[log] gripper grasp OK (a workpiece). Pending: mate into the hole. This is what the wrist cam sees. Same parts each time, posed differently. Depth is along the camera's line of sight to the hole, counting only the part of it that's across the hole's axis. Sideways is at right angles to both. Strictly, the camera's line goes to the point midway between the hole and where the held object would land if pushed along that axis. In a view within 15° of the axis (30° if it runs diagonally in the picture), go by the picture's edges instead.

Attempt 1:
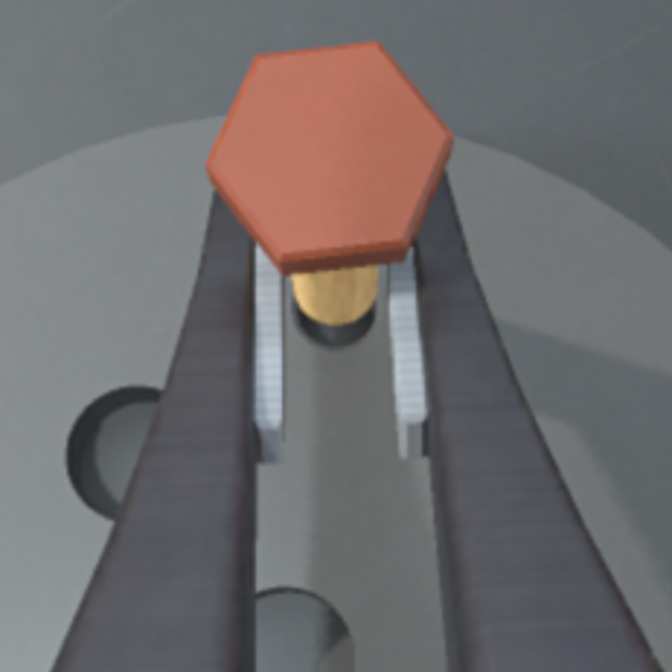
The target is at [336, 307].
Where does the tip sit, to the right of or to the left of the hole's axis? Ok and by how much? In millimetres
0.0 mm
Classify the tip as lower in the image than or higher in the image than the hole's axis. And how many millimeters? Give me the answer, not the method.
0.0 mm
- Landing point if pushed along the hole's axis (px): [336, 307]

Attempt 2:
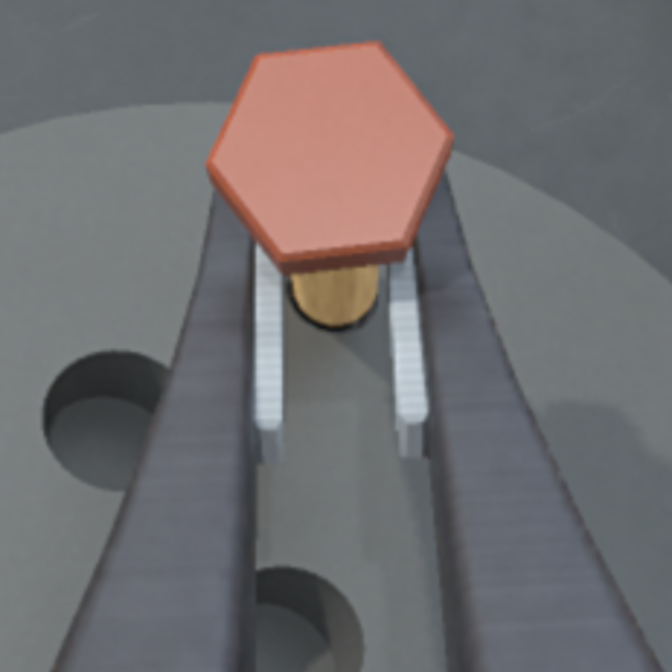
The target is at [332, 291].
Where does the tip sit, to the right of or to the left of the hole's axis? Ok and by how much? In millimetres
0.0 mm
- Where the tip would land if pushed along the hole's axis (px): [331, 291]

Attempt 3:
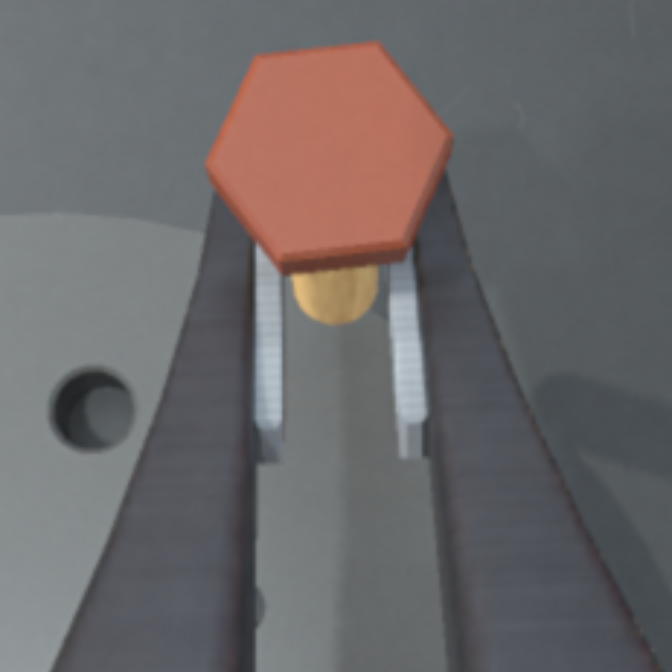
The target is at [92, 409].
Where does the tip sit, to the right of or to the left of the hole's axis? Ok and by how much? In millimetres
25.6 mm right
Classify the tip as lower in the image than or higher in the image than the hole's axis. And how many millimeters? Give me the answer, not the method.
10.3 mm higher
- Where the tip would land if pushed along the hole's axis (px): [336, 314]

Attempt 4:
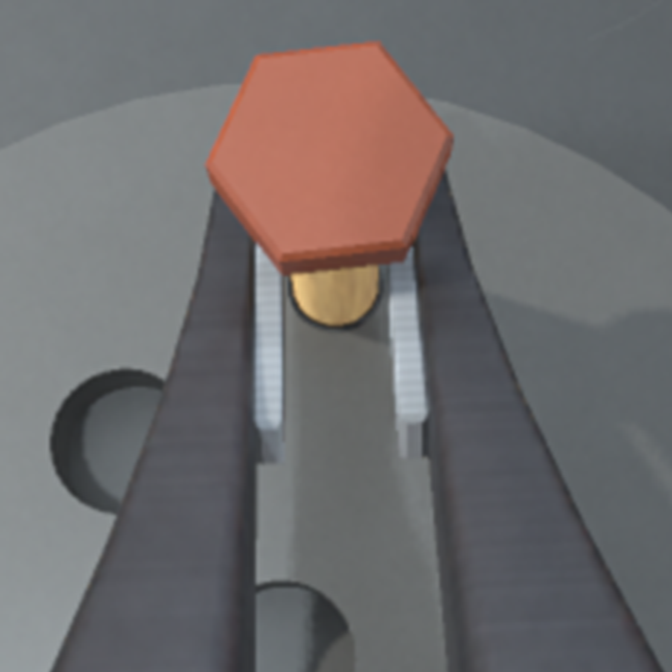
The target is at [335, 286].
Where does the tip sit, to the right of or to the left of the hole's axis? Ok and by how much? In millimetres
0.0 mm
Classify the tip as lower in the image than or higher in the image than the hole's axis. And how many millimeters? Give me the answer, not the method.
0.0 mm
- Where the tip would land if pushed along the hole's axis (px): [335, 286]

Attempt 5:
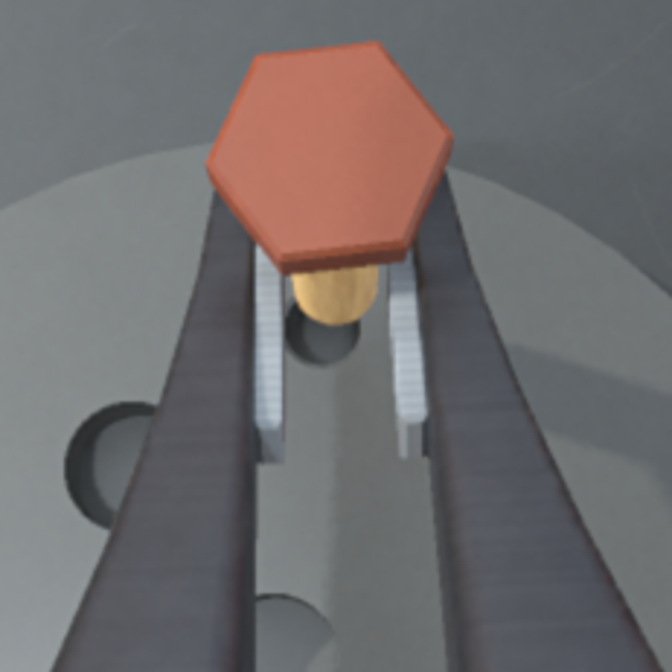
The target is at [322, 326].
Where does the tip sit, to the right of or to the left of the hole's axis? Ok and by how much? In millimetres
1.6 mm right
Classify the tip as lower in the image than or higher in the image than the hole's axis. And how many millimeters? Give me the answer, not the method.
0.1 mm higher
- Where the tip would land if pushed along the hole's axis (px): [337, 325]

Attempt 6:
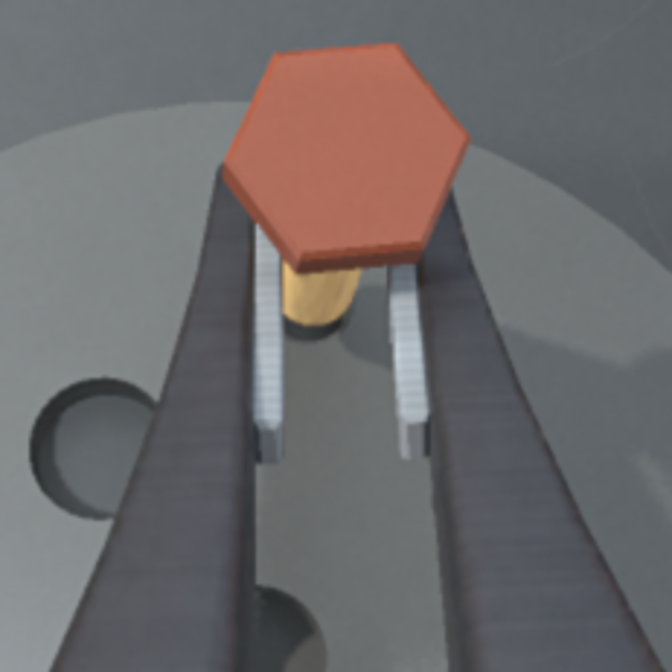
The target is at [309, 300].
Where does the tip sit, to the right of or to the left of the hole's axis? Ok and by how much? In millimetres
0.0 mm
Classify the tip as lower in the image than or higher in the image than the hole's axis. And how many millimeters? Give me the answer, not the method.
0.0 mm
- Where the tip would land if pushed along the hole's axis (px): [308, 300]

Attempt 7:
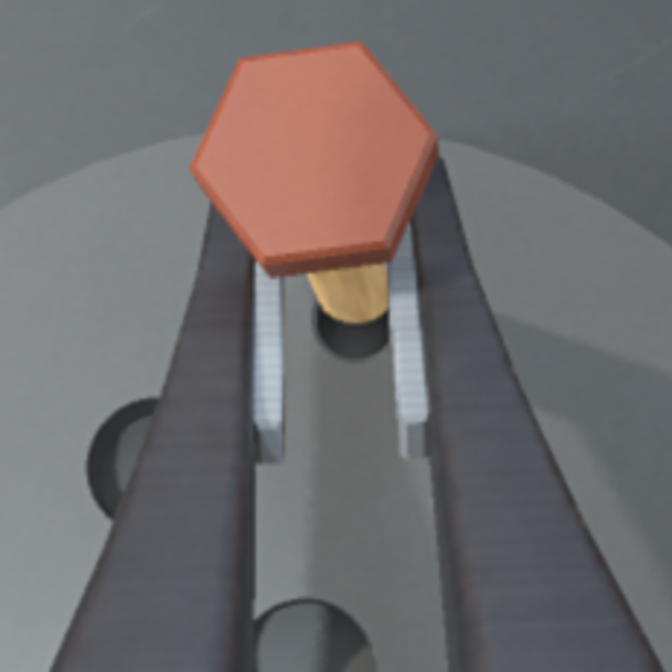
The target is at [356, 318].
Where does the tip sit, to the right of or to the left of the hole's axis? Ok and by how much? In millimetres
0.1 mm left
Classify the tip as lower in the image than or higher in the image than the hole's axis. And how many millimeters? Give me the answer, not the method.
1.3 mm higher
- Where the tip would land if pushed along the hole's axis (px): [356, 306]

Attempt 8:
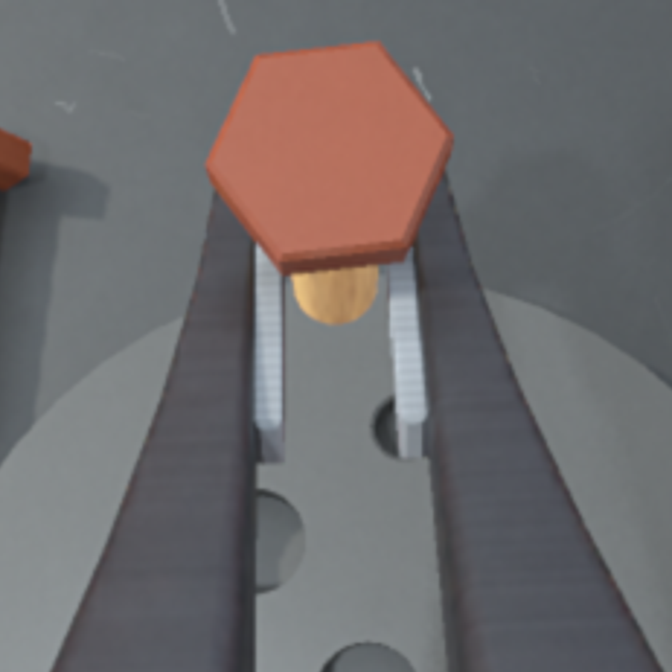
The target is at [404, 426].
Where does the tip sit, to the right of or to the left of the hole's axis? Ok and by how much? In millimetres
6.4 mm left
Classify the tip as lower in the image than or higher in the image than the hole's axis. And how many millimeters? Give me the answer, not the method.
3.9 mm higher
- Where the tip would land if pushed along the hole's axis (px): [358, 398]
